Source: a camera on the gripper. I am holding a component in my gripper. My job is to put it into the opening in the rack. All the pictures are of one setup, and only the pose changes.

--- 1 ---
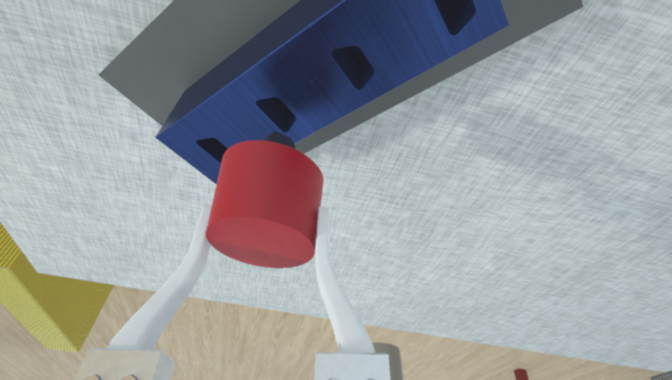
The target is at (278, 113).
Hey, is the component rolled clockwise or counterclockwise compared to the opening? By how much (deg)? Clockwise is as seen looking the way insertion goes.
counterclockwise, 25°
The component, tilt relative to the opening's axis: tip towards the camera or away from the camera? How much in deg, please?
towards, 1°
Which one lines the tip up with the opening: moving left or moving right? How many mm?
left, 3.3 mm
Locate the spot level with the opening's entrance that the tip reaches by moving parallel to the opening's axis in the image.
(285, 119)

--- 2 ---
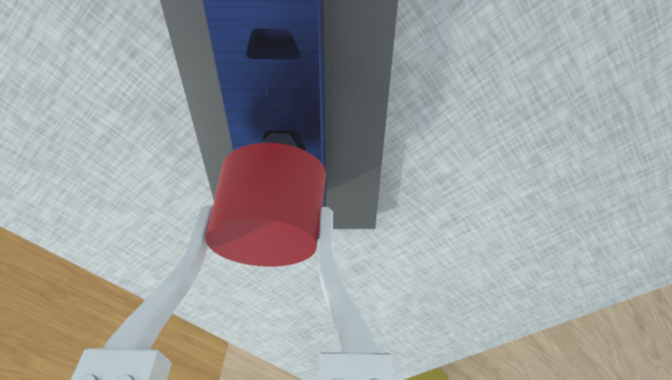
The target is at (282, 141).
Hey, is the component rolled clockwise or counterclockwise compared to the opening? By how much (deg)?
0°
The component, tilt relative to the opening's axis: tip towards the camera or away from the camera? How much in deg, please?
towards, 11°
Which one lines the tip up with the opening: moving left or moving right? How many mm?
right, 0.8 mm
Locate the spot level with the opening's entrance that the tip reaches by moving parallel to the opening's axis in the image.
(281, 135)

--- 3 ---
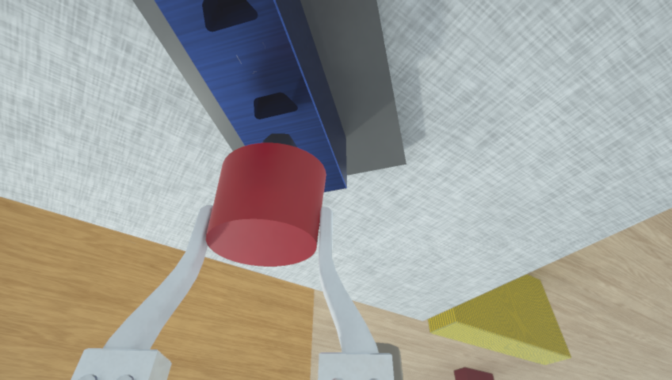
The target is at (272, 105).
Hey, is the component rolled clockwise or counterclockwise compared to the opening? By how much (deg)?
clockwise, 16°
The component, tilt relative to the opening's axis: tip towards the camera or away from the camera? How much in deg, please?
towards, 1°
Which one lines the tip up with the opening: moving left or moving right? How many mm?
left, 5.2 mm
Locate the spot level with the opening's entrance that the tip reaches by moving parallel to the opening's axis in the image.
(283, 121)

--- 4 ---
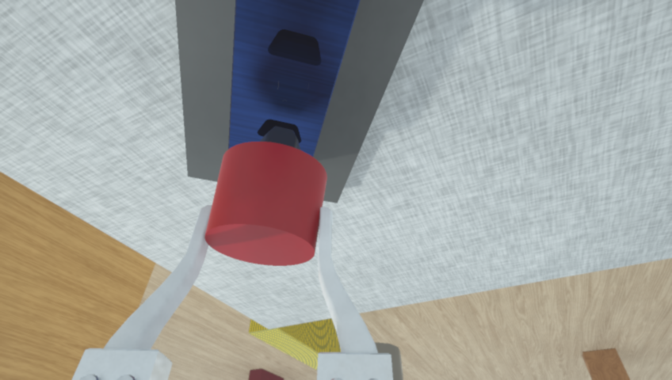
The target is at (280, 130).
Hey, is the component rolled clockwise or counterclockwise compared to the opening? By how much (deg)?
clockwise, 1°
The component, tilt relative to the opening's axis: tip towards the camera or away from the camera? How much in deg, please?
towards, 5°
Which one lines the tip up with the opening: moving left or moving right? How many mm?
left, 1.1 mm
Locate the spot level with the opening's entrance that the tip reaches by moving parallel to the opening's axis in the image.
(285, 119)

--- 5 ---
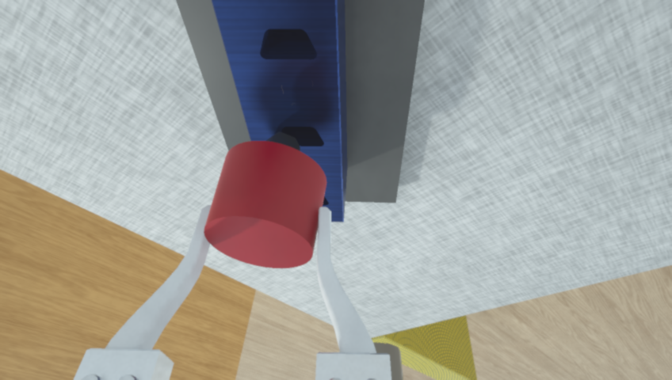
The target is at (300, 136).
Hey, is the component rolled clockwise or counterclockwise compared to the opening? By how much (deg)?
clockwise, 28°
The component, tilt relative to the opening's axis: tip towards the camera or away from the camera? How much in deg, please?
0°
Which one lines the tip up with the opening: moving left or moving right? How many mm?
right, 5.3 mm
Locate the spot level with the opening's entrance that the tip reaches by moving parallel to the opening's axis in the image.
(286, 136)

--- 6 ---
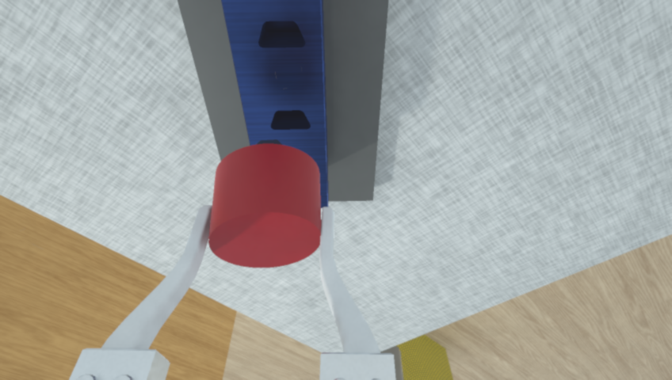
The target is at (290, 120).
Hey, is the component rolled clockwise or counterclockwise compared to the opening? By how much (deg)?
clockwise, 1°
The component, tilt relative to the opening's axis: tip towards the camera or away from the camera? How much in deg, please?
towards, 2°
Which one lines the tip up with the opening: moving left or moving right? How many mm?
right, 6.5 mm
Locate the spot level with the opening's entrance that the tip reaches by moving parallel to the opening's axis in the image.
(276, 114)

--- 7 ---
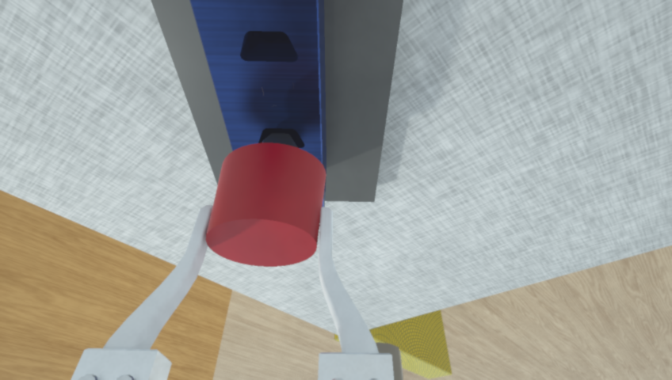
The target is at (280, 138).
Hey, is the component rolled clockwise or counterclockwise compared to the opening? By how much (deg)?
0°
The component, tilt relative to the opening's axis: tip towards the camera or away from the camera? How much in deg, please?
0°
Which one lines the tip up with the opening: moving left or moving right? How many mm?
0.0 mm
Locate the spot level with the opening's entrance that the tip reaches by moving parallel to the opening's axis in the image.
(280, 138)

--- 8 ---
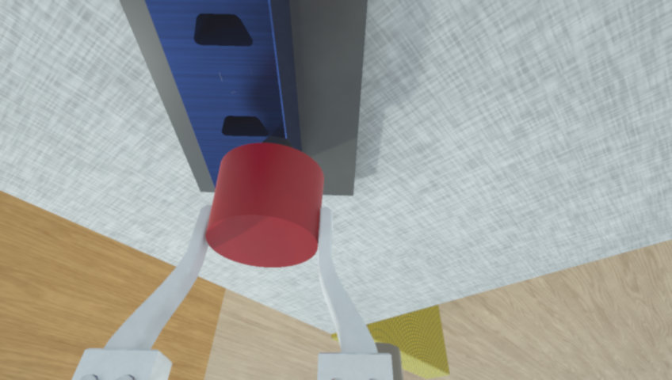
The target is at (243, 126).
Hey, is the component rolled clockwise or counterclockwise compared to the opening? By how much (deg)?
clockwise, 14°
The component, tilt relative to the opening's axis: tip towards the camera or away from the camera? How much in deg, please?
away, 4°
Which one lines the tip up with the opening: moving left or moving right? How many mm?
left, 14.0 mm
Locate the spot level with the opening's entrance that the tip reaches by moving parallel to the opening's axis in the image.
(278, 138)
